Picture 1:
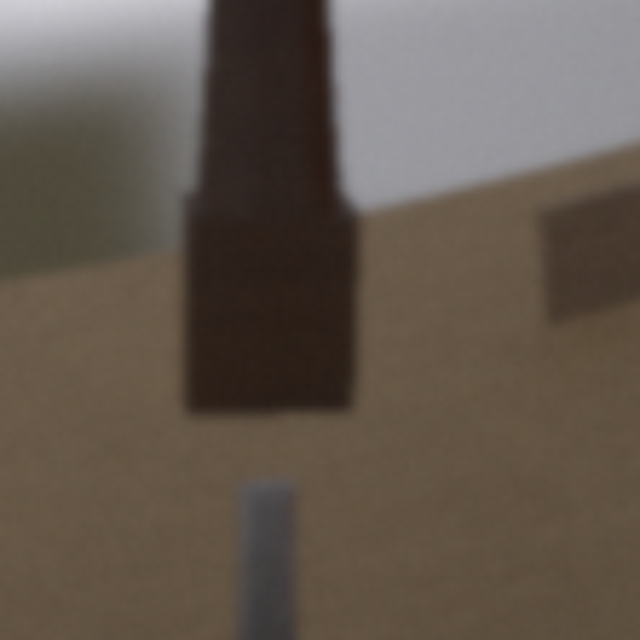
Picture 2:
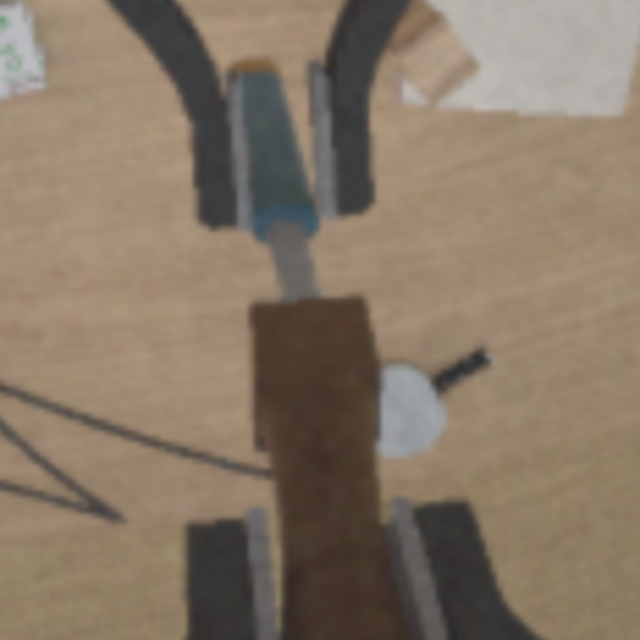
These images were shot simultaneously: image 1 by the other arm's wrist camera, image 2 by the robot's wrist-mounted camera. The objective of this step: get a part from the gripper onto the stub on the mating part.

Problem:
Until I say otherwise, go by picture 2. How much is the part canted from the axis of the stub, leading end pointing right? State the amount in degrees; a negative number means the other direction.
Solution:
2.3
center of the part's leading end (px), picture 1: (265, 394)
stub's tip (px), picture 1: (266, 485)
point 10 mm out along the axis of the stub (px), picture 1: (264, 387)
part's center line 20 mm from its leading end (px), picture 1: (268, 184)
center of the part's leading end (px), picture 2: (307, 335)
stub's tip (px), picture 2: (301, 300)
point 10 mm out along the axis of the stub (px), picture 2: (309, 336)
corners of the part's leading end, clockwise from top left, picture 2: (249, 300), (366, 294), (364, 367), (250, 373)
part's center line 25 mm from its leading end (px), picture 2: (321, 442)
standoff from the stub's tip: 0.93 cm
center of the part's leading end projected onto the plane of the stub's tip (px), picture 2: (300, 301)
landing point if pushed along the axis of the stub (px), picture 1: (266, 485)
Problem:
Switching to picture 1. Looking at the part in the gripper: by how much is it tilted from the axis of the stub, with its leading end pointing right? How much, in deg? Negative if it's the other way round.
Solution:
-2.3
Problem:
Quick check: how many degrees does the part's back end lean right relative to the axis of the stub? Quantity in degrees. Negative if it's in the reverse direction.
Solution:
2.3
